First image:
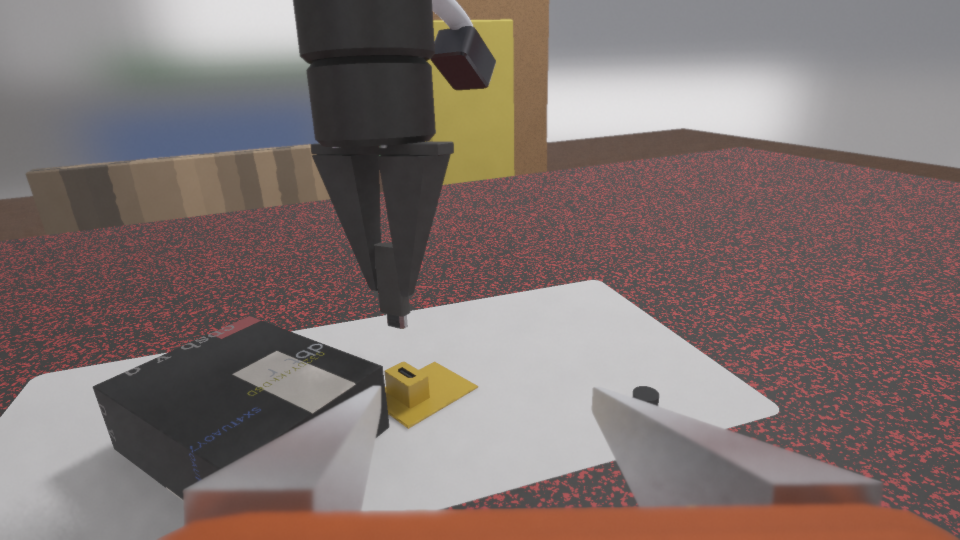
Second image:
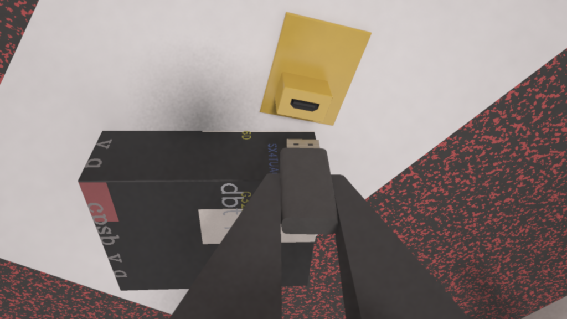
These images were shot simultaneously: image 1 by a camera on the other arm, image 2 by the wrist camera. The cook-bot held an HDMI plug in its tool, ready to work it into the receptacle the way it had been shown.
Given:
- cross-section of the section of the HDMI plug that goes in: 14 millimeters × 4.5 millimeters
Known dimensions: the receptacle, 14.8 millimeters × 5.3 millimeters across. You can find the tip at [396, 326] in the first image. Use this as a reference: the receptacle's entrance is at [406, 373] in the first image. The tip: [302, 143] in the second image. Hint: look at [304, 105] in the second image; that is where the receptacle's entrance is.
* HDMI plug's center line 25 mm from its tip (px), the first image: [392, 287]
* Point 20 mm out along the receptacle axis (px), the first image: [403, 344]
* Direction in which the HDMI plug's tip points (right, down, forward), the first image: [0.04, 0.96, 0.28]
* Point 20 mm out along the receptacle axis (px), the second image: [308, 128]
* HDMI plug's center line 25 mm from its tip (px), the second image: [305, 178]
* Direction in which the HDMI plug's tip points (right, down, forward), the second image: [0.00, -0.59, 0.81]
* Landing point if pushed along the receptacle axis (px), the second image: [296, 105]
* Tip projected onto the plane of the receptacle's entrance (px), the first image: [400, 370]

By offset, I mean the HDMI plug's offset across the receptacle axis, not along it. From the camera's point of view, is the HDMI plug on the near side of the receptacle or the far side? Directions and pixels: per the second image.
The near side.

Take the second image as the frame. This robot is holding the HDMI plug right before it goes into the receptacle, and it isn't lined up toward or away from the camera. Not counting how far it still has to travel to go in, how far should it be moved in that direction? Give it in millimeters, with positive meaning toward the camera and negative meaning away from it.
-1.1 mm

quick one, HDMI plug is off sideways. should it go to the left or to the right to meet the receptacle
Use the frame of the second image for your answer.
to the right

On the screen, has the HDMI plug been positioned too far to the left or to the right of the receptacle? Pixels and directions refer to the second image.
It has been positioned too far to the left.

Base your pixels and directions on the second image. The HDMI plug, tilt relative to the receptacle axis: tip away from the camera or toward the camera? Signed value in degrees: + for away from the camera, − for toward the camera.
5

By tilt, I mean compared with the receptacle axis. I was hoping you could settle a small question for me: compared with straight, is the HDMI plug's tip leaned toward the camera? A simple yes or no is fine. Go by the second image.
No

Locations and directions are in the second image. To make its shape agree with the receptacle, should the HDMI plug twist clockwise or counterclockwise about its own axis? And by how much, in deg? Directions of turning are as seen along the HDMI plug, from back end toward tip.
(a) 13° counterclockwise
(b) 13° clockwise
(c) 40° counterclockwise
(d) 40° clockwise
b
